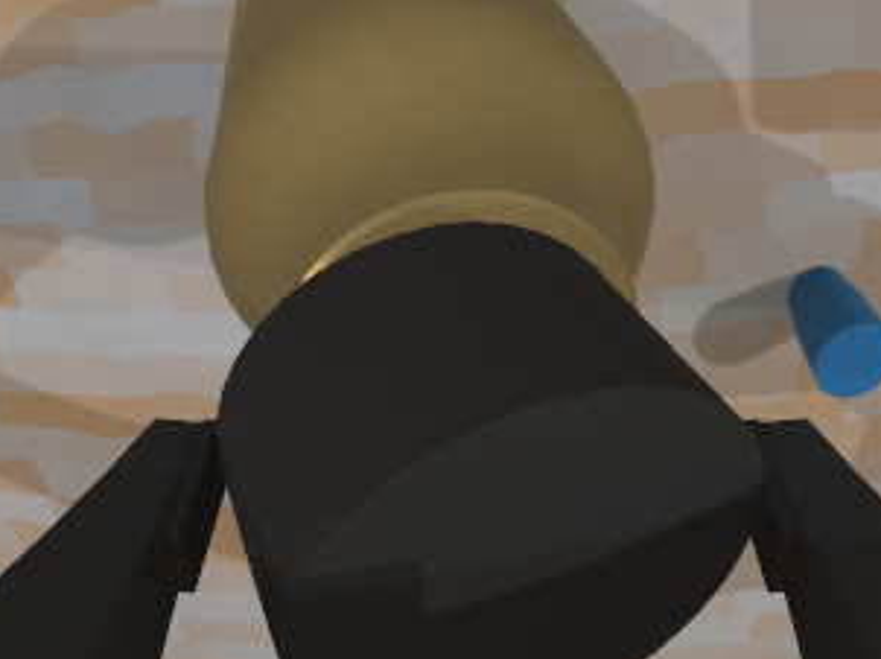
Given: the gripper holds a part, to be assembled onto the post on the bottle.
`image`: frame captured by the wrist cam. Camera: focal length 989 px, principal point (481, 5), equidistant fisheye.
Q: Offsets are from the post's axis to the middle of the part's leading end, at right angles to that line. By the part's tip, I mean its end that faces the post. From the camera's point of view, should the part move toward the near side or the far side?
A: Toward the far side.

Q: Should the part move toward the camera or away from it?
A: away

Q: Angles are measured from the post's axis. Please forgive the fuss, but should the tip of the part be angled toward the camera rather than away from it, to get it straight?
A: No

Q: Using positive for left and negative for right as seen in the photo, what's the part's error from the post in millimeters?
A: +5.7 mm

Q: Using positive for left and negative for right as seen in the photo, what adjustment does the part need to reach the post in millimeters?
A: -5.7 mm

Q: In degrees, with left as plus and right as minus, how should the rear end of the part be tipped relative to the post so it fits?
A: +13°

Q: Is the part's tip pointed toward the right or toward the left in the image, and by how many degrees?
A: Toward the left, 13°

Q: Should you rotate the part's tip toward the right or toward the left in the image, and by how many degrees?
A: Toward the right, 13°
